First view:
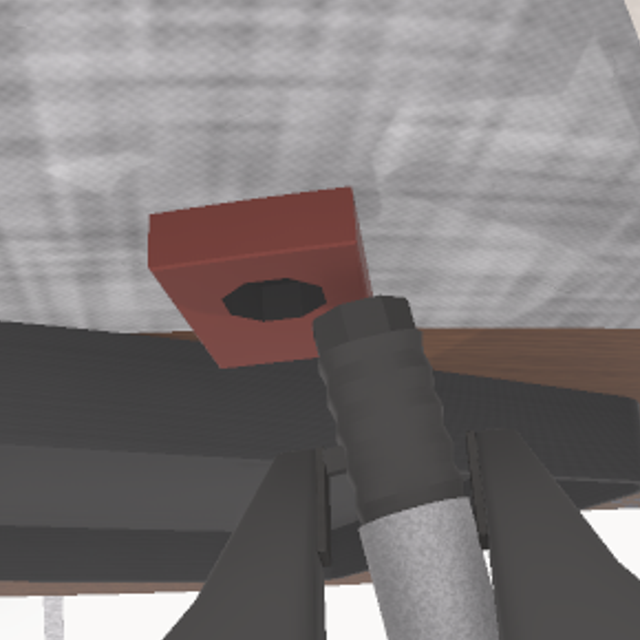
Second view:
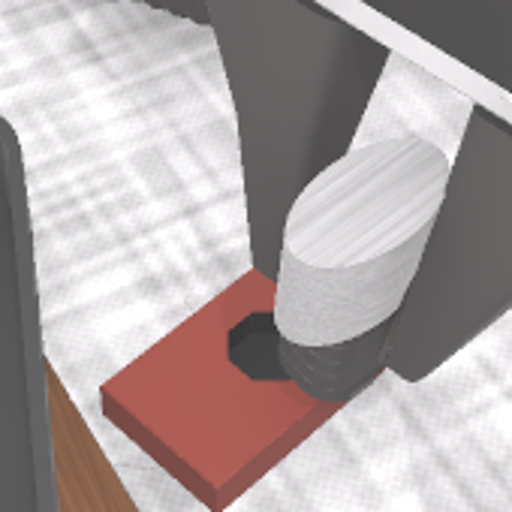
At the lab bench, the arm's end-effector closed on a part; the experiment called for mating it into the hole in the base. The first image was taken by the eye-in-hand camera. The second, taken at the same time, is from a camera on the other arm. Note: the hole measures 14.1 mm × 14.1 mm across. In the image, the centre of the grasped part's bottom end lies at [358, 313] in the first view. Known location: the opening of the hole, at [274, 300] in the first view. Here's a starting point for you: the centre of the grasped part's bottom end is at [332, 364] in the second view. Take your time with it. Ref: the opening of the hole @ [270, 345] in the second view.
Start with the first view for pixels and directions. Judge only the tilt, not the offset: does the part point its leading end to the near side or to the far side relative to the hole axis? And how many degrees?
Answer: Near side, 6 degrees

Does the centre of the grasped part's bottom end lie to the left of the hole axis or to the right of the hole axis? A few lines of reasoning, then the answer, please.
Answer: Leading end at [358, 313], hole at [274, 300]
Gap along the axis ≈ 4.3 mm
Pushed straight in, it lands at [356, 285]
Its miss has a component of 82.4 px right
Scale that way ≈ 7.17 px/mm
Offset = 82.4 / 7.17 = 11.5 mm
Answer: Right

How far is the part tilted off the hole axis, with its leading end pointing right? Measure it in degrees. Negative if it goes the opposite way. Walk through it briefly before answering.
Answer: Leading end at [358, 313]
30 mm back along its center line: [416, 527]
If it were straight, that would be at [378, 531]
The difference has a component of 40.1 px right
At about 7.71 px/mm, that's 40.1 / 7.71 = 5.2 mm
Its rear end leans asin(5.2 / 30) = 10° that way, so its leading end points left
Answer: -10

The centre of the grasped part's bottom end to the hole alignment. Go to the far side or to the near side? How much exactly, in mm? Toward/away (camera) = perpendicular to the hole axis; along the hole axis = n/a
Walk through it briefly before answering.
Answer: The first view: leading end at [358, 313], hole at [274, 300]
The second view: leading end at [332, 364], hole at [270, 345]
Let g be the gap along the axis, d the offset away from the first view's camera, and s the offset to the right in the first view
s ≈ 11.5 mm
In the first view it looks 2.4 mm out along the axis: 0.91 g + 0.4 d - 0.02 s = 2.4
In the second view it looks -2.6 mm out along the axis: 0.59 g - 0.53 d - 0.6 s = -2.6
Solving: g = 4.3 mm, d = -3.3 mm
Answer: Far side, 3.3 mm

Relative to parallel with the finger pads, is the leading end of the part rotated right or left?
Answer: Left
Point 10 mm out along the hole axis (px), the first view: [278, 367]
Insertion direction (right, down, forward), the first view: [-0.08, -0.97, 0.24]
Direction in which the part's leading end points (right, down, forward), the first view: [-0.25, -0.96, 0.13]
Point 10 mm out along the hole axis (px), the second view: [271, 308]
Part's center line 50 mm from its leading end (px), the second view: [367, 209]
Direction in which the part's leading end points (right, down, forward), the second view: [-0.03, 0.51, 0.86]
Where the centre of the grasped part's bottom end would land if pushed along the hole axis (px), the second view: [331, 380]

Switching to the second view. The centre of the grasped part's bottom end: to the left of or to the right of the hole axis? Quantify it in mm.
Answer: Right, 10.3 mm

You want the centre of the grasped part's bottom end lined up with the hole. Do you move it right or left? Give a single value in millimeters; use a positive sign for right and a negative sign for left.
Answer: -10.3
